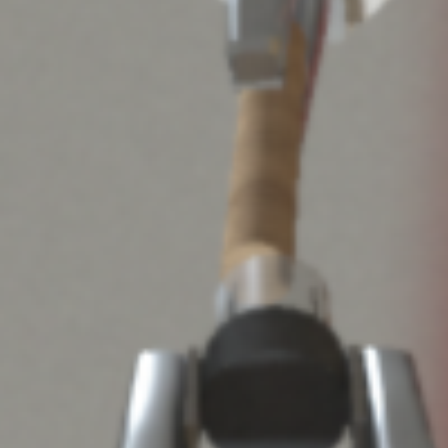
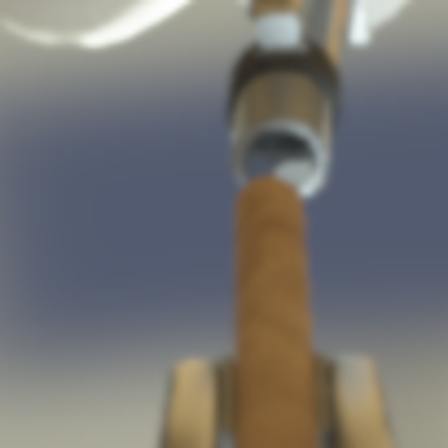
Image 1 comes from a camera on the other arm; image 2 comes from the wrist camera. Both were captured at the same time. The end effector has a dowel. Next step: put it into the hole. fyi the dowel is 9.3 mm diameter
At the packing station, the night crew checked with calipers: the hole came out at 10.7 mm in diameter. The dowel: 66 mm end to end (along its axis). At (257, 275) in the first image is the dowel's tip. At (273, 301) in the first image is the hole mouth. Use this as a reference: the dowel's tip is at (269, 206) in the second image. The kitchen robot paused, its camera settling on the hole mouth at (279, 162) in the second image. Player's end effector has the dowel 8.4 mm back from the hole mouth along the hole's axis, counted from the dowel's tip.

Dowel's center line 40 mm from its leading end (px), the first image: (269, 121)
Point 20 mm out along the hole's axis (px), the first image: (272, 222)
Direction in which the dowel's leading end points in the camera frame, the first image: [-0.01, 0.58, -0.81]
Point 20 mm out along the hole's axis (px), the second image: (273, 238)
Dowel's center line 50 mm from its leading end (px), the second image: (275, 416)
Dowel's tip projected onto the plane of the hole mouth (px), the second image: (271, 175)
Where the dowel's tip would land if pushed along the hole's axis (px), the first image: (257, 310)

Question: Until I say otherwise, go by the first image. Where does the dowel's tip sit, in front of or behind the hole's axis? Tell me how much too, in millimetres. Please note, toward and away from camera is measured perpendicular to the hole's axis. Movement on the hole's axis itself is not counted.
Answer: Behind, 1.3 mm

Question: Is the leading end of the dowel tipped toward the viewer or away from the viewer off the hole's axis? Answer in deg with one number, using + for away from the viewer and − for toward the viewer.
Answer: 4

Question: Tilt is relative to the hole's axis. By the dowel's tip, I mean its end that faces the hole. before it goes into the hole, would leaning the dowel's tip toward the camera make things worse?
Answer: no

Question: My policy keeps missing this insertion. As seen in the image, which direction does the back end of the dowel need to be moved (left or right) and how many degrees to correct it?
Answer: Left, 3 degrees
